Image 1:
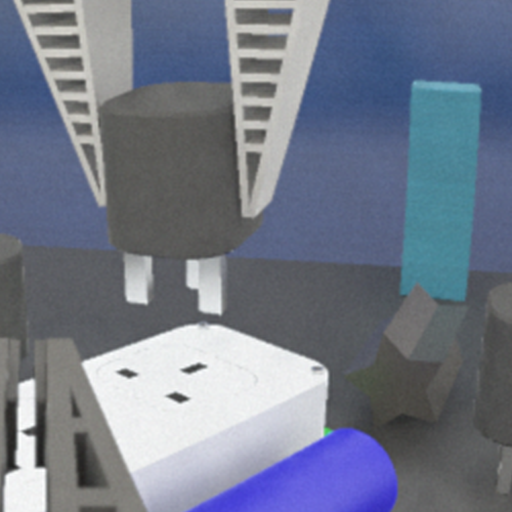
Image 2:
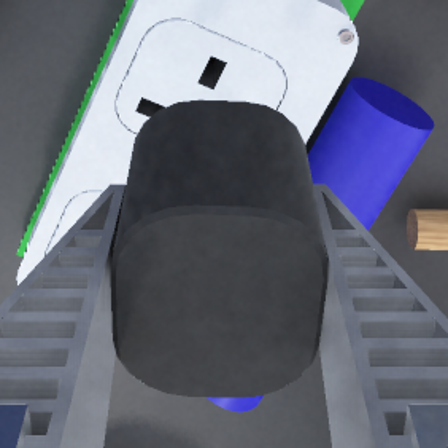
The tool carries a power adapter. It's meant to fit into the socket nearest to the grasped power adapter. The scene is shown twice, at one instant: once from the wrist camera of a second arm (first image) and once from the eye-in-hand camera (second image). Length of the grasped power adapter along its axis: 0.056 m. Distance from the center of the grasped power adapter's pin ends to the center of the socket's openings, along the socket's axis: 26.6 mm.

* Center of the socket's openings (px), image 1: (175, 375)
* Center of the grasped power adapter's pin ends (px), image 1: (189, 293)
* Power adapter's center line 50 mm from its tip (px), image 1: (182, 119)
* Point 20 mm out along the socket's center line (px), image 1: (176, 312)
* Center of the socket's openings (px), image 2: (200, 95)
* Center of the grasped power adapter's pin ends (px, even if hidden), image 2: (217, 143)
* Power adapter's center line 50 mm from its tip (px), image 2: (217, 287)
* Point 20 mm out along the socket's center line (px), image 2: (200, 129)
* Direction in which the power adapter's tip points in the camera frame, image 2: [0.00, -0.45, 0.89]
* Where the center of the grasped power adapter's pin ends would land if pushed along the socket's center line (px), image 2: (216, 96)
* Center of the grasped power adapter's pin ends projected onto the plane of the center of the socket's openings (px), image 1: (188, 378)
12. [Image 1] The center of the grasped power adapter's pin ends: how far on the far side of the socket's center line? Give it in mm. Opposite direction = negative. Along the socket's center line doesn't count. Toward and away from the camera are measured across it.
-1.8
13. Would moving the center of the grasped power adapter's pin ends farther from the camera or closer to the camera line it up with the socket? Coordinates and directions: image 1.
Farther
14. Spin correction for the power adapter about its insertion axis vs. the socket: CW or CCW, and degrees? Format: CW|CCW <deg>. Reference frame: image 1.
CW 23
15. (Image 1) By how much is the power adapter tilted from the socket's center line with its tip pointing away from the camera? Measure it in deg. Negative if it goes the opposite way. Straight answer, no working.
+2
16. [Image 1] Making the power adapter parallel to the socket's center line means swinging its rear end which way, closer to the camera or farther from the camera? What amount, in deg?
Farther, 2°
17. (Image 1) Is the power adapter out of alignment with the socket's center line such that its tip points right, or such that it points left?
Right
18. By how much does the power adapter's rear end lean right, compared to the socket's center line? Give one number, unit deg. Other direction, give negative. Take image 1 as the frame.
-2
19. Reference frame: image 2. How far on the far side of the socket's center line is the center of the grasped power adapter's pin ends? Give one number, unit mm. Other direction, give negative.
+0.3
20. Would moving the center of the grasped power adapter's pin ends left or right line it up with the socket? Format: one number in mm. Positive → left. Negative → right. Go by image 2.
+4.2
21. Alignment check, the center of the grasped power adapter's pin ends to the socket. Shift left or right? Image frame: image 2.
Left
